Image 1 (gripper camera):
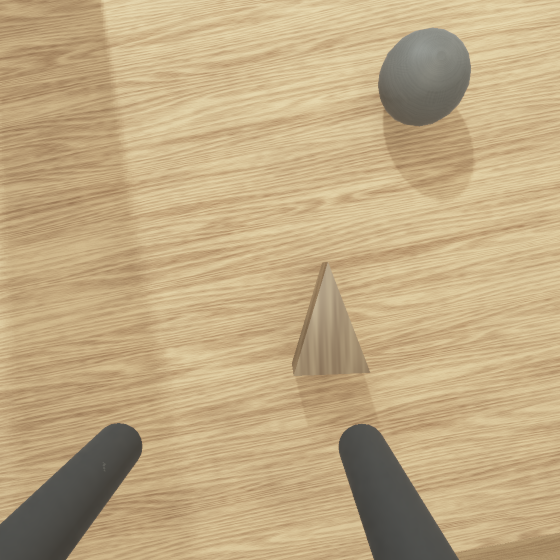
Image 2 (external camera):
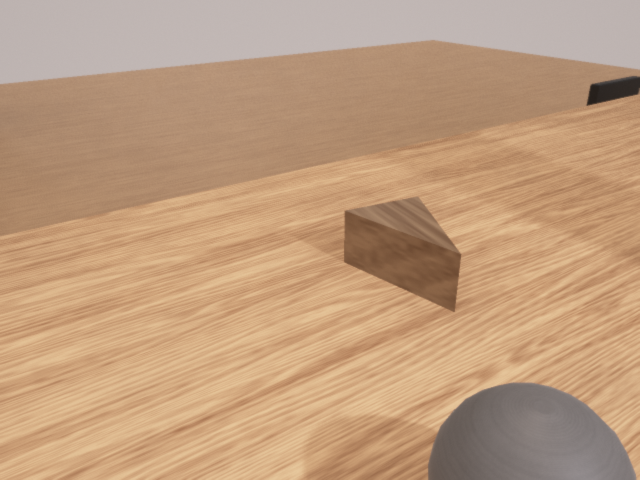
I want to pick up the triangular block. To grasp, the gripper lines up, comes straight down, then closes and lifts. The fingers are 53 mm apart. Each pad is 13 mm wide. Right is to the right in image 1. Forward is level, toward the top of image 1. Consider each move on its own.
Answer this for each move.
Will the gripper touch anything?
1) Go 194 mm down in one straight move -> Yes
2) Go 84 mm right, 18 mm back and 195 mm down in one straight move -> Yes
